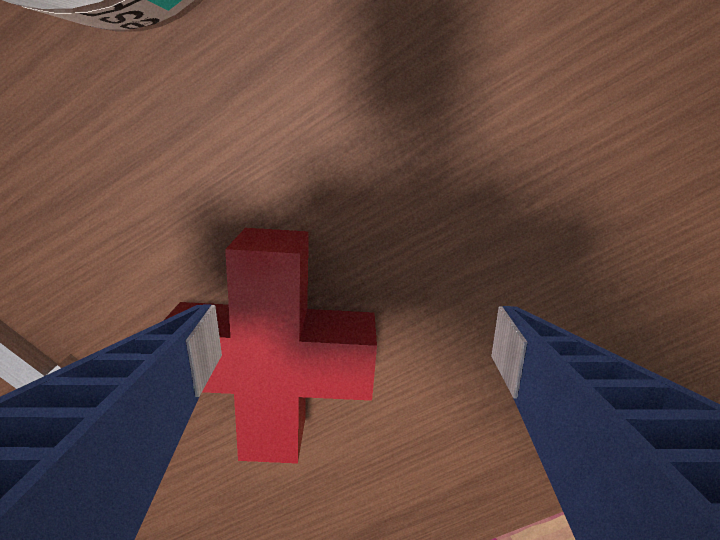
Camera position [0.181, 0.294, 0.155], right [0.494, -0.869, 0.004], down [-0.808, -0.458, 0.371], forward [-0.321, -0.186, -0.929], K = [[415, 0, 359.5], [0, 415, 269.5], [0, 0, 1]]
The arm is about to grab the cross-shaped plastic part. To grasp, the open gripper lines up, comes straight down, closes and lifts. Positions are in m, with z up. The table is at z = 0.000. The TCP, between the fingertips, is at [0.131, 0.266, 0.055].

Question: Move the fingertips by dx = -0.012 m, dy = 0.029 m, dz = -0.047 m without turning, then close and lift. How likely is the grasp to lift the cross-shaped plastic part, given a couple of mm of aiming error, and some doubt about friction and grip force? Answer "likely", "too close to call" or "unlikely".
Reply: likely
